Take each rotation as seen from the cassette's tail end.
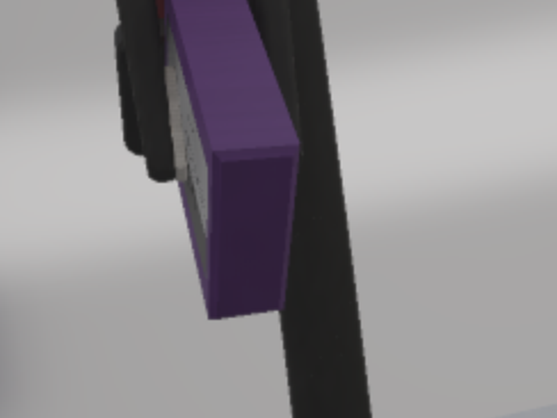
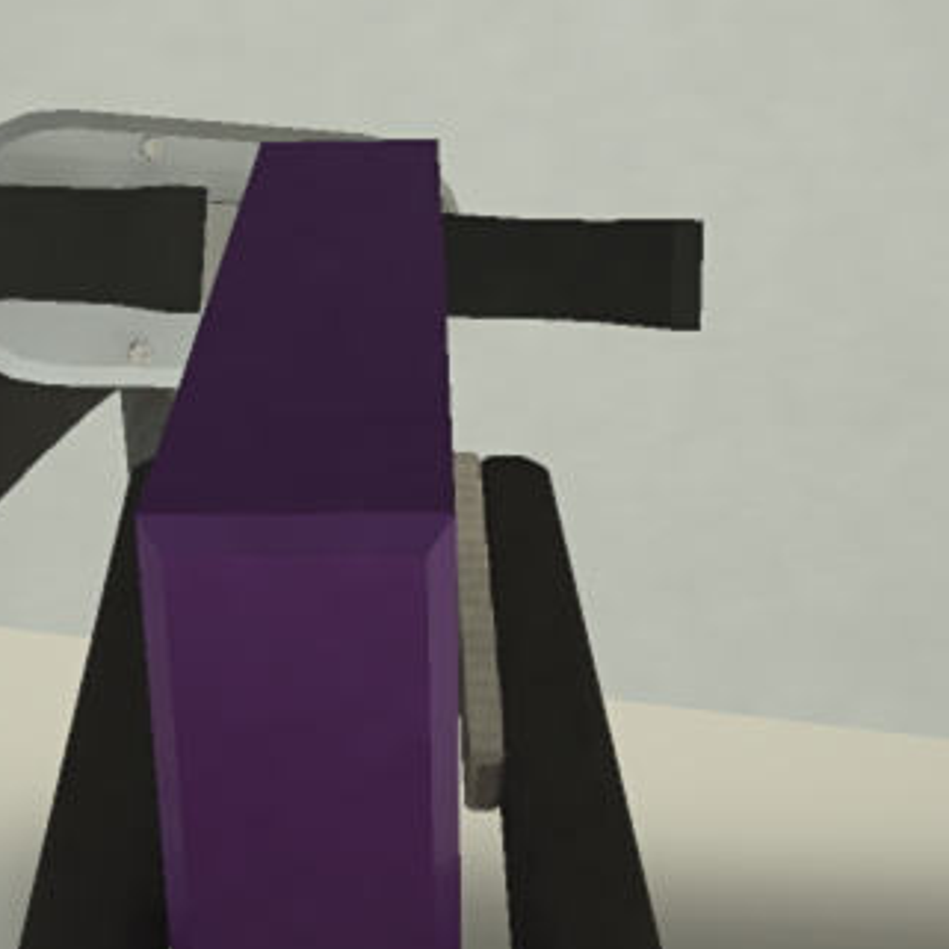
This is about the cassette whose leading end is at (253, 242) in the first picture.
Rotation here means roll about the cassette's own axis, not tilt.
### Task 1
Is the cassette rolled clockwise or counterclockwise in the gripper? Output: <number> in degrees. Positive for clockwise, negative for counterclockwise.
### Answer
-2
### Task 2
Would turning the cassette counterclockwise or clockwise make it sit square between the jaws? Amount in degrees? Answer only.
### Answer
2 deg clockwise
